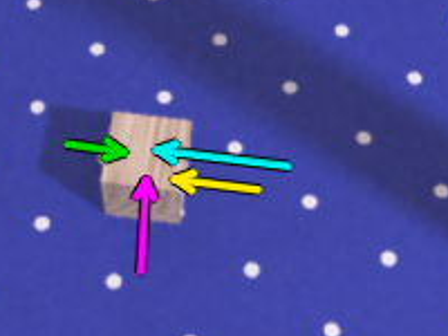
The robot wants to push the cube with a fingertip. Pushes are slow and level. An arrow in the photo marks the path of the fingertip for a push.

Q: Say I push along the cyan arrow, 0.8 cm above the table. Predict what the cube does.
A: It slides, and turns counterclockwise by about 45° (seen from above).

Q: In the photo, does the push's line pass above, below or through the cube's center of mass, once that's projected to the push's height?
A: Above it

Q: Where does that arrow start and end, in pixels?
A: From (288, 166) to (157, 150)
